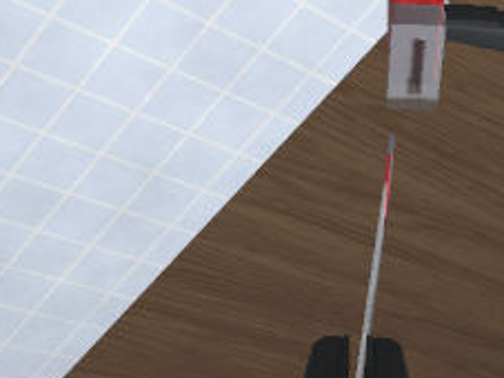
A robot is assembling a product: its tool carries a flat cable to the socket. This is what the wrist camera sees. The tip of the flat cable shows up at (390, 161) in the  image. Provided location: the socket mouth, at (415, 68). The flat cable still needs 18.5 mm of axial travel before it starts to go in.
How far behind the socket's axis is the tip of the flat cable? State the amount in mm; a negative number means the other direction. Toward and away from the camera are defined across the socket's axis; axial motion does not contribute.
0.5
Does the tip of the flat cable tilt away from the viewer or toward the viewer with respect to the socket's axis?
Away
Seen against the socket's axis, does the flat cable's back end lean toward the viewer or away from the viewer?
Toward
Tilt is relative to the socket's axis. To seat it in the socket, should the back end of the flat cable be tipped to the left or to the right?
right
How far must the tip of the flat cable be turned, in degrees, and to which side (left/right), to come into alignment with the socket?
5 degrees, left
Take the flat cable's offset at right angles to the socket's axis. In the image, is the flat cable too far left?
Yes
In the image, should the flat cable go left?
No
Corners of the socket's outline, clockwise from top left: (411, 40), (424, 40), (419, 95), (406, 95)
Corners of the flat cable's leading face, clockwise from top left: (390, 133), (394, 134), (391, 188), (387, 188)
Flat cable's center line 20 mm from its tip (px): (375, 269)
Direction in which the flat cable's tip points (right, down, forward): [0.11, -0.55, 0.82]
